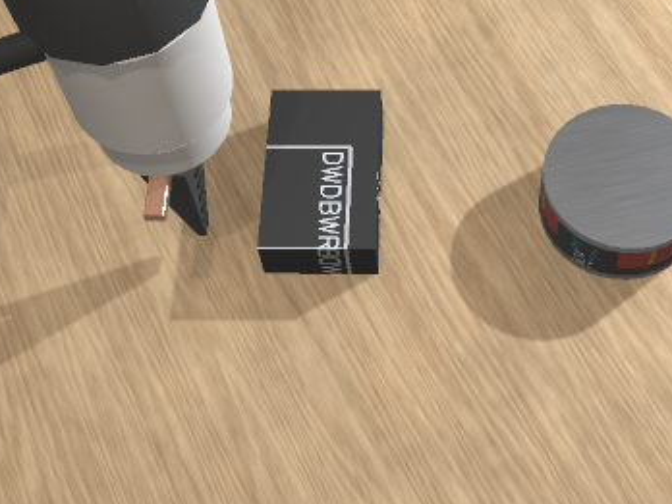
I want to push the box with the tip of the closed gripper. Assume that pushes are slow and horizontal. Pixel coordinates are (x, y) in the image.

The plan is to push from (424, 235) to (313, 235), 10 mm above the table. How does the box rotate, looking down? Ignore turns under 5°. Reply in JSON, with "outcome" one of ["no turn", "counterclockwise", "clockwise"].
{"outcome": "clockwise"}
